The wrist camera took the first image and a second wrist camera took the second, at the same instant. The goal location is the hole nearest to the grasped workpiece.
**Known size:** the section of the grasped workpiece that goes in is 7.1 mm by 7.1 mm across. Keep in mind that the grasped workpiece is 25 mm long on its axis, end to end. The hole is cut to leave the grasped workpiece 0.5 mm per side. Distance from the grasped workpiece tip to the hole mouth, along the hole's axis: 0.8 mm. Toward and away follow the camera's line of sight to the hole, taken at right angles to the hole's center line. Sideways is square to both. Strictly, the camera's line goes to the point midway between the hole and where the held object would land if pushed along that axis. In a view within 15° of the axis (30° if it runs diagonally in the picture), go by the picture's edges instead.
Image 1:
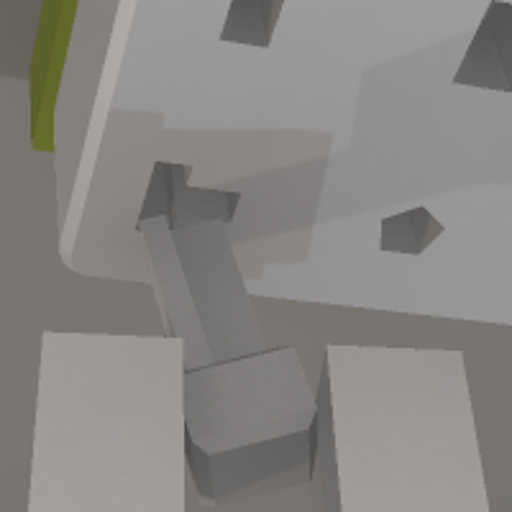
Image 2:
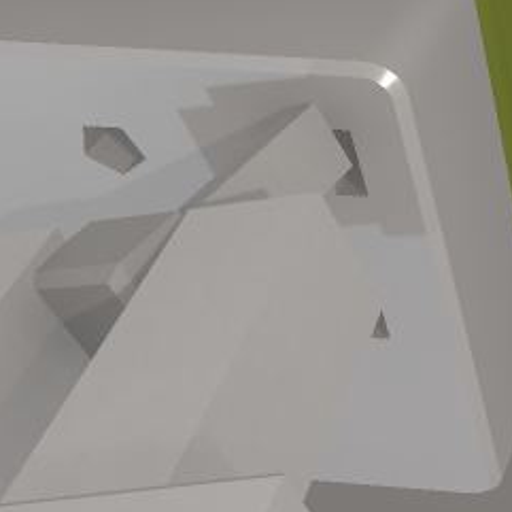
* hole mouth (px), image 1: [190, 202]
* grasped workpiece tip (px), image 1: [182, 238]
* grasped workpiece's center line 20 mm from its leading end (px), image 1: [244, 420]
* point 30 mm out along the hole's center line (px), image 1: [226, 482]
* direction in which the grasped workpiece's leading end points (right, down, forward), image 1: [-0.27, -0.81, 0.52]
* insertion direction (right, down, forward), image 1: [-0.11, -0.79, 0.60]
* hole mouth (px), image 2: [318, 161]
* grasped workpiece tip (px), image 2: [304, 138]
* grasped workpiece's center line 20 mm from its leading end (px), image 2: [148, 284]
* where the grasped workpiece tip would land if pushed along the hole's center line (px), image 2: [308, 133]
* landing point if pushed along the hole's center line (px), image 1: [181, 231]
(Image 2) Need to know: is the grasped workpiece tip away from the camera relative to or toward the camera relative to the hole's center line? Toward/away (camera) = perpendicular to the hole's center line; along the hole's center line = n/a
toward
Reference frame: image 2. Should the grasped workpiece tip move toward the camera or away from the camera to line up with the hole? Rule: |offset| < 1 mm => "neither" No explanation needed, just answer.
away
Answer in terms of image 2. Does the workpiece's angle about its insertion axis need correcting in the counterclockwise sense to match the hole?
No.
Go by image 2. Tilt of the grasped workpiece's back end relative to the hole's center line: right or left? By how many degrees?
left, 9°
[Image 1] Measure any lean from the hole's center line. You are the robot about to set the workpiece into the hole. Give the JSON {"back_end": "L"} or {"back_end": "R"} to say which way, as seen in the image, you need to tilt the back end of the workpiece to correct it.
{"back_end": "L"}
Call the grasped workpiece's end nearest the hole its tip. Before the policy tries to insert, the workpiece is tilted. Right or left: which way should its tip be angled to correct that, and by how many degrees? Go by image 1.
Right, 9 degrees
